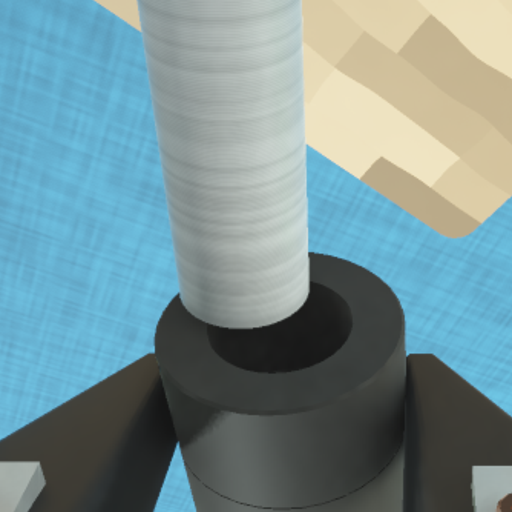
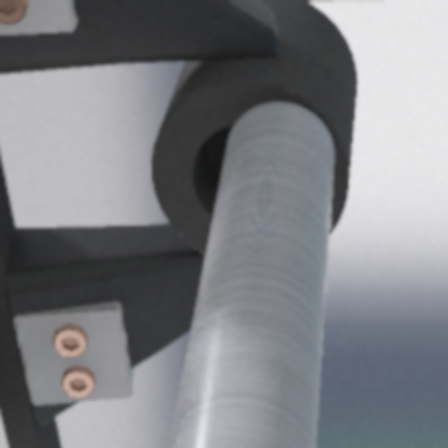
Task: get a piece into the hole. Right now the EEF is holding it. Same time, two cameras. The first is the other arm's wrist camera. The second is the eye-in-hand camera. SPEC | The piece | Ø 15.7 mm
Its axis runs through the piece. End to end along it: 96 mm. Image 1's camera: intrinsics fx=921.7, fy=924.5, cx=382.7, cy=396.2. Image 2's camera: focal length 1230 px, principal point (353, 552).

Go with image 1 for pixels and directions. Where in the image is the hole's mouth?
(280, 323)
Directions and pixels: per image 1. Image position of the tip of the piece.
(244, 287)
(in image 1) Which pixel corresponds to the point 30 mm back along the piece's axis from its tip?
(224, 44)
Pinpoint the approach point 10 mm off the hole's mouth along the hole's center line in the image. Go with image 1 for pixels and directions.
(271, 254)
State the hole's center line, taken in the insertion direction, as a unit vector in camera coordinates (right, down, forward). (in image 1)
[0.02, 0.71, 0.70]
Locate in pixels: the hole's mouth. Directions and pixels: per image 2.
(250, 180)
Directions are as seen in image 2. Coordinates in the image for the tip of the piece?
(281, 154)
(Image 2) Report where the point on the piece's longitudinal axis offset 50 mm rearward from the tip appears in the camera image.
(254, 357)
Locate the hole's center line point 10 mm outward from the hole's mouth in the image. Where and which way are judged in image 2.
(243, 210)
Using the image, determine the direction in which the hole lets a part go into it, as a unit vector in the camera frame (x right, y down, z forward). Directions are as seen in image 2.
[0.04, -0.66, 0.75]
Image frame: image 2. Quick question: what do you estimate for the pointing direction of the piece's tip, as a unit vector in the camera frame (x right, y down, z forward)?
[0.02, -0.71, 0.71]
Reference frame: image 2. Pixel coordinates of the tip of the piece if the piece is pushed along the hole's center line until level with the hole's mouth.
(281, 149)
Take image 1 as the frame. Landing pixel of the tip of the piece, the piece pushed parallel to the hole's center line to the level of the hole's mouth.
(246, 297)
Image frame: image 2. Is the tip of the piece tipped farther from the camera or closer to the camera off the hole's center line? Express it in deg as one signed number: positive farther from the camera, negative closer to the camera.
-3
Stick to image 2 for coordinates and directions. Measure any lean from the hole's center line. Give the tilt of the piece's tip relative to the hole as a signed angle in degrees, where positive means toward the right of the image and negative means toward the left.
-2°
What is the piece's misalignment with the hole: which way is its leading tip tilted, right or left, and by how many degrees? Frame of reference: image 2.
Left, 2 degrees
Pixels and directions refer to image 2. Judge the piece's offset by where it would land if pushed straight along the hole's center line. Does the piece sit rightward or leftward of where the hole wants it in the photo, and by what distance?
Rightward, 3.6 mm
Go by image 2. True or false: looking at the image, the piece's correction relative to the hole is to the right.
False
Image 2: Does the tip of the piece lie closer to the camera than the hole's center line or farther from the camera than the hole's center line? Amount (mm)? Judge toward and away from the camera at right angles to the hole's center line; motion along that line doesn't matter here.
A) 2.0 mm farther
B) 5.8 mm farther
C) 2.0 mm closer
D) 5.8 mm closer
D
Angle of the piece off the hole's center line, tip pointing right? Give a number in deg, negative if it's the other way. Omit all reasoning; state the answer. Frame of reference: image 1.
-3
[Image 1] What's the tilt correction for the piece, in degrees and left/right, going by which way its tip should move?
3° right
